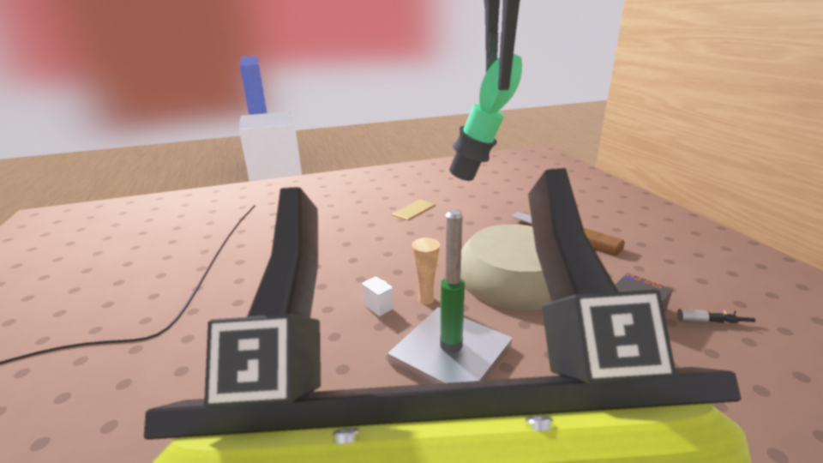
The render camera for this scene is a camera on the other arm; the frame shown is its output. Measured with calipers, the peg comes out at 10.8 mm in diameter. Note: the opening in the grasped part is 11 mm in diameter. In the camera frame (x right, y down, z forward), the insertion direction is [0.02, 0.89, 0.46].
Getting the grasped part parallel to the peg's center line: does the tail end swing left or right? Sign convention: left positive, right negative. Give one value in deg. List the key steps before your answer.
Leading end at (461,174)
30 mm back along its center line: (482,126)
If it were straight, that would be at (463,121)
The difference has a component of 19.4 px right
At about 1.87 px/mm, that's 19.4 / 1.87 = 10.4 mm
Its tail end leans asin(10.4 / 30) = 20° that way, so its leading end points left
Answer: 20
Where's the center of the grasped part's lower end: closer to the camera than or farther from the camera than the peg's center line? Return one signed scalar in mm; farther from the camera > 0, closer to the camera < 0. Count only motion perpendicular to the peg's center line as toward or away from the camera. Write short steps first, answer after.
Leading end at (461,174), peg at (454,212)
Gap along the axis ≈ 30.5 mm
Pushed straight on, it lands at (459,222)
Its miss has a component of 9.8 px closer to the camera
Scale that way ≈ 0.69 px/mm
Offset = 9.8 / 0.69 = 14.2 mm
Answer: -14.2
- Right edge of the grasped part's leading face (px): (473,178)
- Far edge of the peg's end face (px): (454,210)
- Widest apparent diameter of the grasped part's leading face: 27 px
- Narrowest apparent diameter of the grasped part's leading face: 10 px
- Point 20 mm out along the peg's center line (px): (455,182)
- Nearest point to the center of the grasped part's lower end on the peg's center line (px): (455,166)
